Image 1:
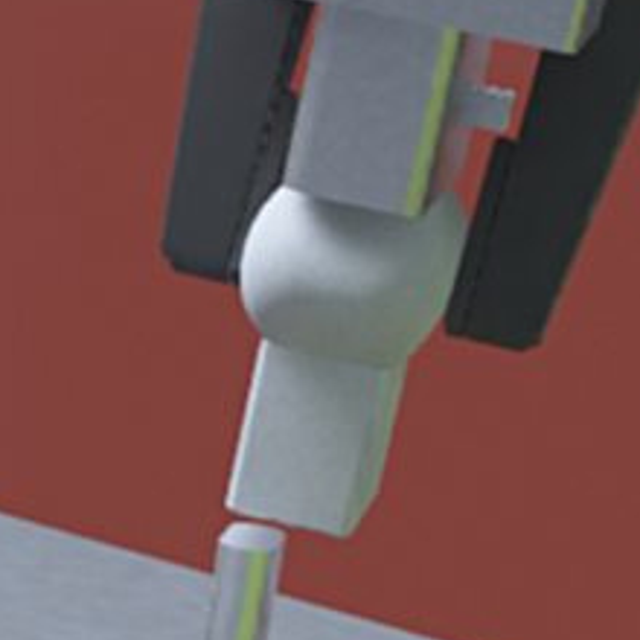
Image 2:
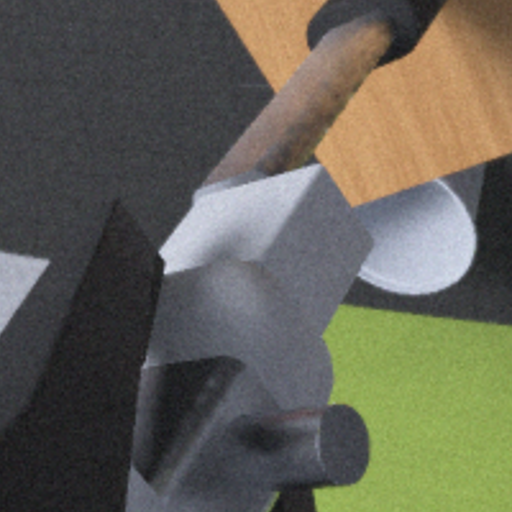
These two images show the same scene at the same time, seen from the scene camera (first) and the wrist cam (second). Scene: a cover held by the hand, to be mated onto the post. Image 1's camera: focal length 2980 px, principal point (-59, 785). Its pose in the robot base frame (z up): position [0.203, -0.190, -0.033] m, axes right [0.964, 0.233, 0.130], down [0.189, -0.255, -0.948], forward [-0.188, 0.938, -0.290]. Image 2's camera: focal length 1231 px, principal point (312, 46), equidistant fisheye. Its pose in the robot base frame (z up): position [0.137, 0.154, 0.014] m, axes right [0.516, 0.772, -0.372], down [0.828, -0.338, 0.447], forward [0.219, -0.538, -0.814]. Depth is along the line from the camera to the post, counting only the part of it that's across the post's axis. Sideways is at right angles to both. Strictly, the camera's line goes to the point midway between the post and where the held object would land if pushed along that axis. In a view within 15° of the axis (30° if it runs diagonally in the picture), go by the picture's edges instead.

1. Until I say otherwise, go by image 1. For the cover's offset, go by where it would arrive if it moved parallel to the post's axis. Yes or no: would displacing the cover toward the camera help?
Yes

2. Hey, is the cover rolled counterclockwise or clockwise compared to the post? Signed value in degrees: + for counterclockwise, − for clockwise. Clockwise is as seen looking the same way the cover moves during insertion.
-2

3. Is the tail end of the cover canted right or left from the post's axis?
right

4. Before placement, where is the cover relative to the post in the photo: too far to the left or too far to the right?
It's too far to the right.

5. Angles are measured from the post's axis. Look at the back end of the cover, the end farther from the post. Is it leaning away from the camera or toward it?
Toward it

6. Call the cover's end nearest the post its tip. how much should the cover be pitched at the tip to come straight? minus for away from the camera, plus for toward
+5°
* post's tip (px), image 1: (252, 537)
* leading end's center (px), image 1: (302, 501)
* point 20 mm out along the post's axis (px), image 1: (289, 312)
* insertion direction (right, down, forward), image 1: [-0.13, 0.95, 0.29]
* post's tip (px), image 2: (235, 198)
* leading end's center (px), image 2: (285, 220)
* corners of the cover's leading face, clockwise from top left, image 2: (197, 196), (323, 160), (378, 244), (251, 272)
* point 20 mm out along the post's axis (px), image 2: (150, 307)
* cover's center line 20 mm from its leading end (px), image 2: (199, 349)
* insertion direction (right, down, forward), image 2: [0.37, -0.45, 0.81]
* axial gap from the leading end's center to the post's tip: 2.7 mm
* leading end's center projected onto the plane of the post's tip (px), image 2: (295, 206)
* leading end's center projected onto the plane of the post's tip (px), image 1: (297, 530)

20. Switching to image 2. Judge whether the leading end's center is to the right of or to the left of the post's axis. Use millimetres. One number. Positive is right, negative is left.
5.8
